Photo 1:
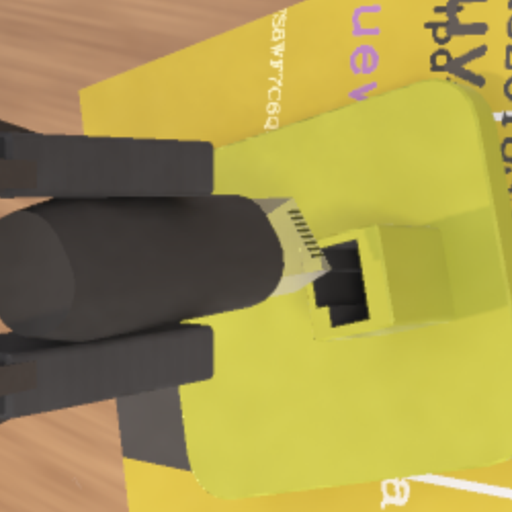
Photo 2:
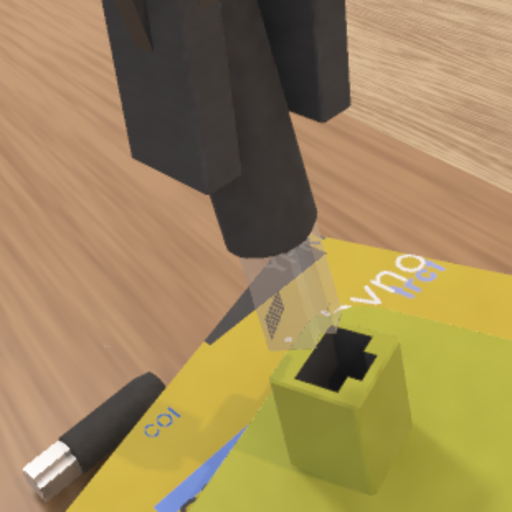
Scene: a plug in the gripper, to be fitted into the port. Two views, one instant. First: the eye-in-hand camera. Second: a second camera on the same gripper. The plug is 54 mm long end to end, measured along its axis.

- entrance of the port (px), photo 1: (344, 283)
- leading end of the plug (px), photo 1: (295, 244)
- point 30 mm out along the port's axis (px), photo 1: (204, 287)
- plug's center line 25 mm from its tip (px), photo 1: (195, 255)
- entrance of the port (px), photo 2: (334, 357)
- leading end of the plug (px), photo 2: (301, 326)
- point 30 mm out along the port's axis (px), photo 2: (300, 192)
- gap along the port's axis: 11.0 mm
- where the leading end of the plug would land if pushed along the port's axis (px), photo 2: (314, 382)
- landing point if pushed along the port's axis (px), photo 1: (340, 245)

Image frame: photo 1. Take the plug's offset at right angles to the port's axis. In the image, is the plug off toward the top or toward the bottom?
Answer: Top

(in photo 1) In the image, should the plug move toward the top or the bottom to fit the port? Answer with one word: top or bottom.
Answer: bottom

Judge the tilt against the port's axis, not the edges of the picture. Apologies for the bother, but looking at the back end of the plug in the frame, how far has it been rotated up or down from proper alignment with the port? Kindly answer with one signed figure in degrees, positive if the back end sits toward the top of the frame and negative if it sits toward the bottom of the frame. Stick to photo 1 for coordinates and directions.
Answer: -4°

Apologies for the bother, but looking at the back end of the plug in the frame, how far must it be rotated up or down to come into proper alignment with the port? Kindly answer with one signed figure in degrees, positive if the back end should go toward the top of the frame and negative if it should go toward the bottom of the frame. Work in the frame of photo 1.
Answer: +4°

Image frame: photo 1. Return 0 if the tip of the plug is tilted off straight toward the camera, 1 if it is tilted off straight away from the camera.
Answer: 1

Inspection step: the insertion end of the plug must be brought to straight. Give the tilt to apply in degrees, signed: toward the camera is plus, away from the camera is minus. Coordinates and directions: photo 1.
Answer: 10°

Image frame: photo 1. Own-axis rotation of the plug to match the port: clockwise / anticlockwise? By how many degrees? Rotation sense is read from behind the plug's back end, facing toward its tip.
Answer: 18° clockwise

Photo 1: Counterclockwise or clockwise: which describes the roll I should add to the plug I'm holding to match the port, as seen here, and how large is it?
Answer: Clockwise, 18°.

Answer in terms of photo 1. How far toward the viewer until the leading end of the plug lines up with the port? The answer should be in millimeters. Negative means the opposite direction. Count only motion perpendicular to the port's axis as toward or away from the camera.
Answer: 0.7

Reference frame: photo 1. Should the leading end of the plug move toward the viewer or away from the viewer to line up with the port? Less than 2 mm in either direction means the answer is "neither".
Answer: neither

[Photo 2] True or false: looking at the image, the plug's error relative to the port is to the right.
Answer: False

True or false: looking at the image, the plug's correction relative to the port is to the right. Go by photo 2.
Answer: True
